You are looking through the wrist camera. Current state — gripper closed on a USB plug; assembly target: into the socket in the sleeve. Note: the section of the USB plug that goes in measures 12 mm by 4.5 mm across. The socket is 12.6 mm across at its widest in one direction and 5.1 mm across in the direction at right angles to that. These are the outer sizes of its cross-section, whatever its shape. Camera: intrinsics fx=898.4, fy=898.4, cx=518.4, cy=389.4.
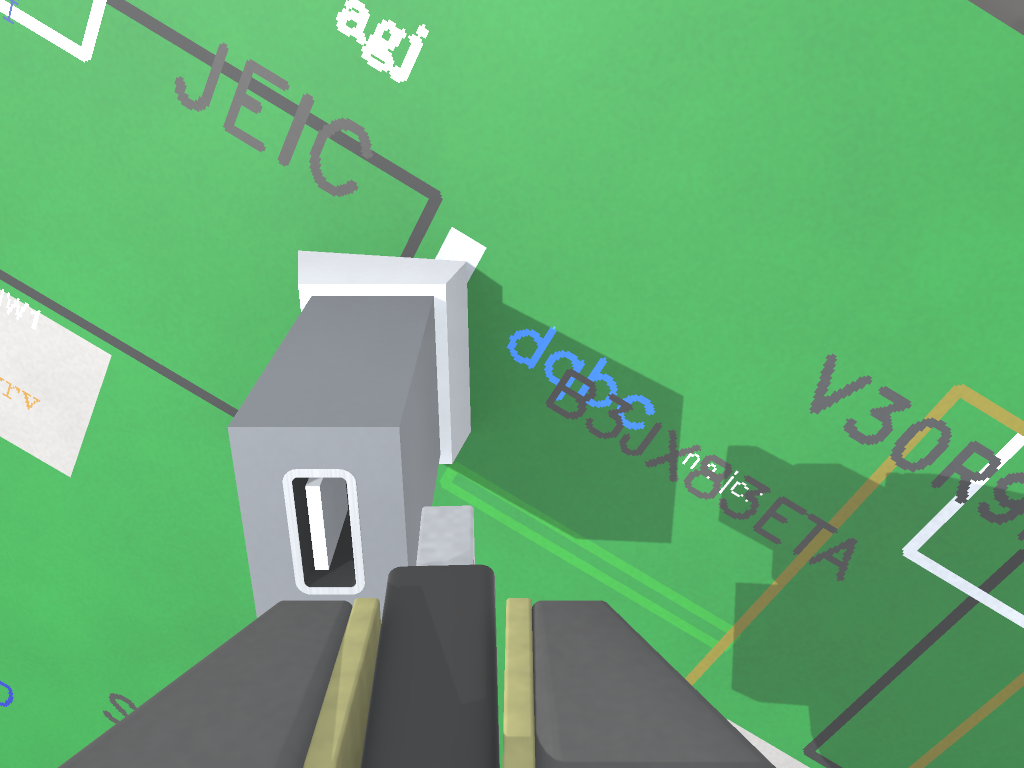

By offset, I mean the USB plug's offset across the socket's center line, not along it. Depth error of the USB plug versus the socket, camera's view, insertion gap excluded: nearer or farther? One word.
nearer
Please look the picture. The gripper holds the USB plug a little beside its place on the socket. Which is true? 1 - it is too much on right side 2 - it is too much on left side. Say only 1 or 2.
1
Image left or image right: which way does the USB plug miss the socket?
Image right
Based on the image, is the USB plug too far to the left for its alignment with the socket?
No
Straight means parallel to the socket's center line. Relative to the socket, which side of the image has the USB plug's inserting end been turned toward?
Left
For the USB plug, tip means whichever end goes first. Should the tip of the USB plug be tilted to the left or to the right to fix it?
The tip should be tilted to the right.
